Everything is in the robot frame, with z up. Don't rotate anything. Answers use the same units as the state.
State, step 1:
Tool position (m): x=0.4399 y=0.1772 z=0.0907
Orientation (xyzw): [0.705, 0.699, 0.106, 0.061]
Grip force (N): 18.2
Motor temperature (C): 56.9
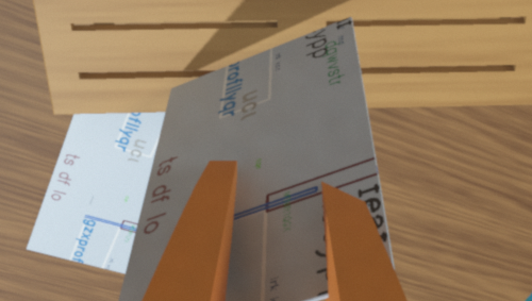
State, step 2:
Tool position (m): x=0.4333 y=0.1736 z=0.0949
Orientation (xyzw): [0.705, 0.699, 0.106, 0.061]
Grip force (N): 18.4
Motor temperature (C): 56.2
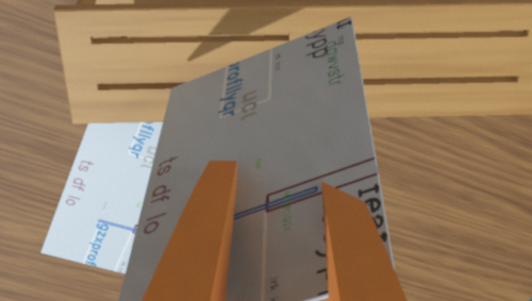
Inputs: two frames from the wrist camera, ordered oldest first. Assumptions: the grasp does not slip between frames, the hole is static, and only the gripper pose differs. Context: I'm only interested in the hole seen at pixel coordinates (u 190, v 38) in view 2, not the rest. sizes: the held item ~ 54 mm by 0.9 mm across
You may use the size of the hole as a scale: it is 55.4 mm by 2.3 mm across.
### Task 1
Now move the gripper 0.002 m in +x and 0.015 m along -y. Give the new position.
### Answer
x=0.4353 y=0.1586 z=0.0949
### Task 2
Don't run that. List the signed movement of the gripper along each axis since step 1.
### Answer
x=-0.0066 y=-0.0036 z=0.0042
